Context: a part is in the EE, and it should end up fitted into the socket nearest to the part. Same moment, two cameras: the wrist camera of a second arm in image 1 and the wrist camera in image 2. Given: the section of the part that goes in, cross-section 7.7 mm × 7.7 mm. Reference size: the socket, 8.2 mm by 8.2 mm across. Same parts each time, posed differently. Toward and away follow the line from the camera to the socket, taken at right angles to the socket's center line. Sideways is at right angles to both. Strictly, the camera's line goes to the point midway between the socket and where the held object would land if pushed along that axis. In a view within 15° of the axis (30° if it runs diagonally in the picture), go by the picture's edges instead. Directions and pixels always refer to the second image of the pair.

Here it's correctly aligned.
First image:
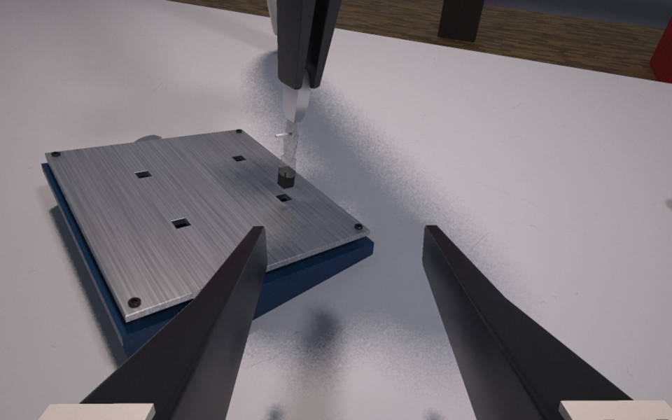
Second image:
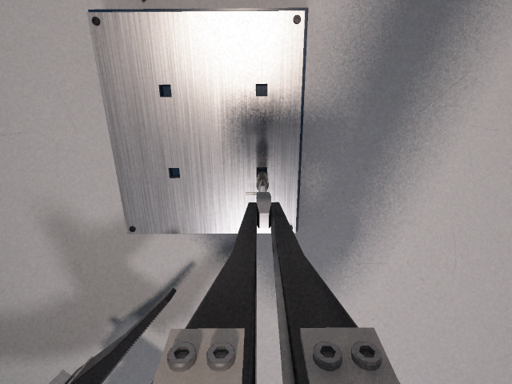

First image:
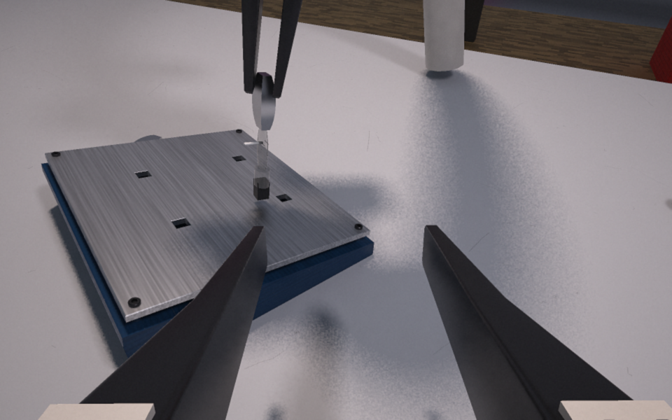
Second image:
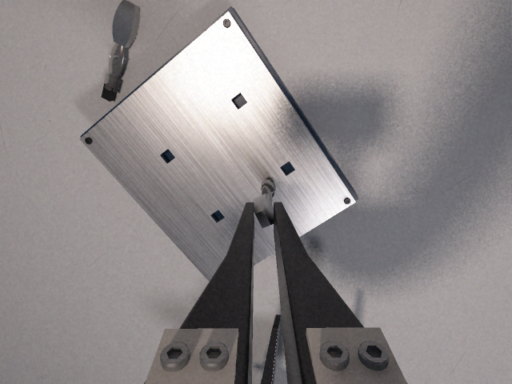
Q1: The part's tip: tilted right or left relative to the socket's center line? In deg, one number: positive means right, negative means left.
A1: +2.5

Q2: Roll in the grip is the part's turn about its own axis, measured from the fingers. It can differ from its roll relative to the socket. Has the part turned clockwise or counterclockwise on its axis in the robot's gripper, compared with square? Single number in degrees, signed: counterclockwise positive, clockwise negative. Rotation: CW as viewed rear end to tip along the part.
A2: +24.9

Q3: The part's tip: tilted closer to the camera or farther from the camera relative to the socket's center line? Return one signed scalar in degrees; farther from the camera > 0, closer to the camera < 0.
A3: +4.0

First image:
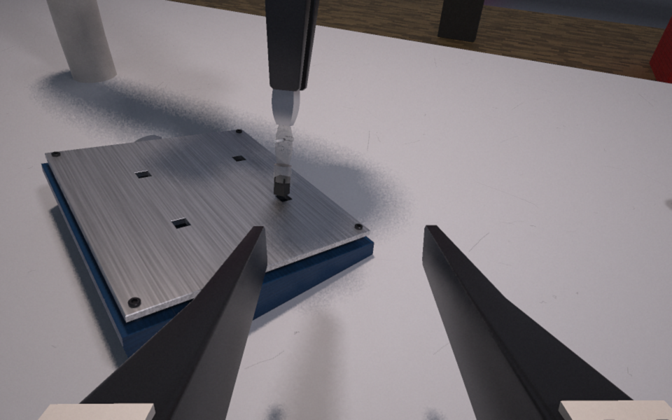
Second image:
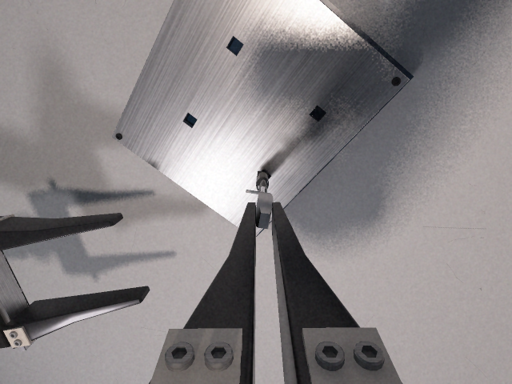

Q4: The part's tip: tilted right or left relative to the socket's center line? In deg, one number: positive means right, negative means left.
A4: -8.0

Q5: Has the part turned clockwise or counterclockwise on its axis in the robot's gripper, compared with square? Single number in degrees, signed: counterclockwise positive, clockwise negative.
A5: -9.6

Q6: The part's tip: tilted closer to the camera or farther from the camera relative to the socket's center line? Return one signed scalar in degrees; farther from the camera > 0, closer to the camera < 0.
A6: +11.2

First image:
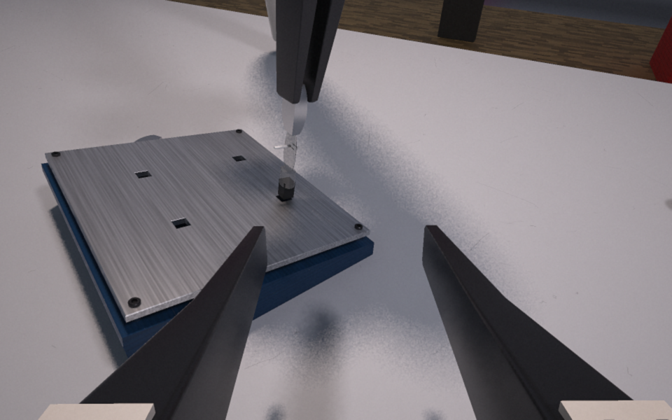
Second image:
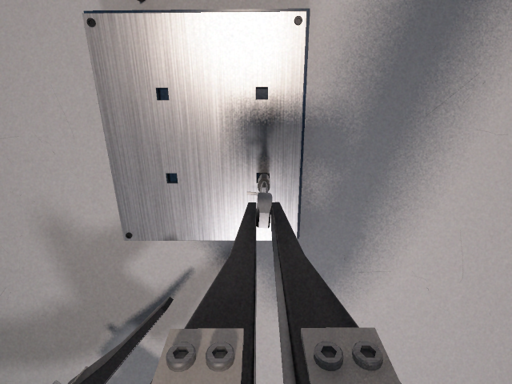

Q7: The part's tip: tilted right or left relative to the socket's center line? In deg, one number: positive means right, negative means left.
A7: +0.6

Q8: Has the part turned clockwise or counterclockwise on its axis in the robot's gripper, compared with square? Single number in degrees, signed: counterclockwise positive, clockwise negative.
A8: -4.5

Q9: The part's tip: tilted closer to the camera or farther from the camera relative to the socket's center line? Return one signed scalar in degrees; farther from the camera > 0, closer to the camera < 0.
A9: +0.6
